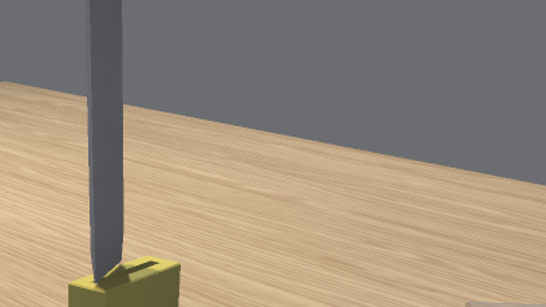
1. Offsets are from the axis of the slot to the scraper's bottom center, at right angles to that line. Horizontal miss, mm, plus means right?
-5 mm
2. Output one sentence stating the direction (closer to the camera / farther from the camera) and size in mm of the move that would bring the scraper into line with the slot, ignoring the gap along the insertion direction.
Move it 3 mm farther from the camera.
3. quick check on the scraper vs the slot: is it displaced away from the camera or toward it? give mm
toward the camera, 3 mm
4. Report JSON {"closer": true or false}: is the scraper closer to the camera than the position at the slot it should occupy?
{"closer": true}
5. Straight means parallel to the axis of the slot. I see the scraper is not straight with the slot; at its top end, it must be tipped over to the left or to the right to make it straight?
It must be tipped to the right.
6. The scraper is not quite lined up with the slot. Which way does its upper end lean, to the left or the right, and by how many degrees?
To the left, 2°
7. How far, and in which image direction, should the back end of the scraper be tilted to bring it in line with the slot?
2° to the right
